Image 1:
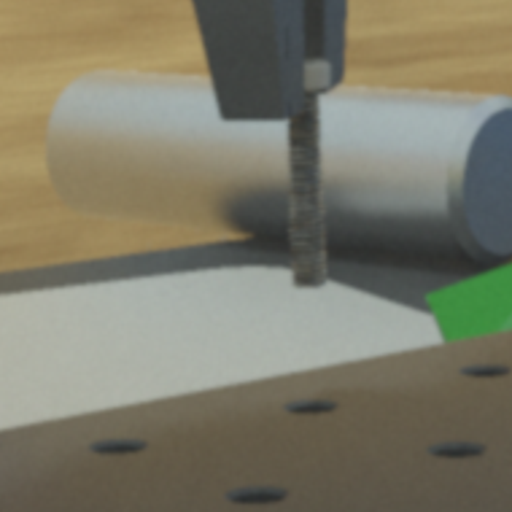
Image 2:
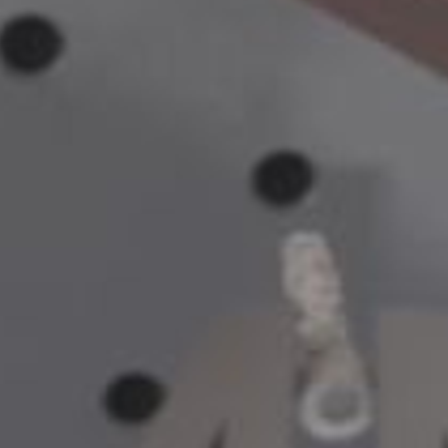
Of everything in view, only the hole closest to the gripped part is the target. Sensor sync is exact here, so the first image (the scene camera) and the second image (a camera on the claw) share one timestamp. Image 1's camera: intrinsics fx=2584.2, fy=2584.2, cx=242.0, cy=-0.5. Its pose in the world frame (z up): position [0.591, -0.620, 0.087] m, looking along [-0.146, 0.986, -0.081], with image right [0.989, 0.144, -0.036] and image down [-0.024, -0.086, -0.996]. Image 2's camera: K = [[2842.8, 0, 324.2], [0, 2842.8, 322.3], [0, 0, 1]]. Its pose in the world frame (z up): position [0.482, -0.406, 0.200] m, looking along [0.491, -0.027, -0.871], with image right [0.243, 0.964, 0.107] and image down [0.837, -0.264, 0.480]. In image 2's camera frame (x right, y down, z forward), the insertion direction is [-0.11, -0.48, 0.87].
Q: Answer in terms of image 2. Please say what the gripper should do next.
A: It's lined up and straight, so slide it straight in.
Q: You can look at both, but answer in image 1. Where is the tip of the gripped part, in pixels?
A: (309, 285)
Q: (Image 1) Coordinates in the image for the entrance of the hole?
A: (311, 406)
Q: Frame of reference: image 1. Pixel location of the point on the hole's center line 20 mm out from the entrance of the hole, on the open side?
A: (303, 167)
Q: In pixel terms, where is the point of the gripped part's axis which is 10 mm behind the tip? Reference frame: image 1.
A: (305, 165)
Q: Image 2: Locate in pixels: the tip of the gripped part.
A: (305, 253)
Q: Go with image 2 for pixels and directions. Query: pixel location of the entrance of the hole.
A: (284, 181)
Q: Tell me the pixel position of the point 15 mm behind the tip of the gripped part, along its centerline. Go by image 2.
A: (331, 374)
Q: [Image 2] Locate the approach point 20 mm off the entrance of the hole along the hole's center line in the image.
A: (316, 330)
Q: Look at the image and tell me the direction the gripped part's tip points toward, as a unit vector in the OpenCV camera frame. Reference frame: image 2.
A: [-0.11, -0.48, 0.87]
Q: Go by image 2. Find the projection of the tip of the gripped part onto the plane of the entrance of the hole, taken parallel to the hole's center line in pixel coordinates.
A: (289, 182)
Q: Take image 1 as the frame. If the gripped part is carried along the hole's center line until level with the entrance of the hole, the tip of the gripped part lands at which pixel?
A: (313, 405)
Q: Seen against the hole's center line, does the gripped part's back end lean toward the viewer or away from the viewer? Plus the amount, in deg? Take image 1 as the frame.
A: 0°
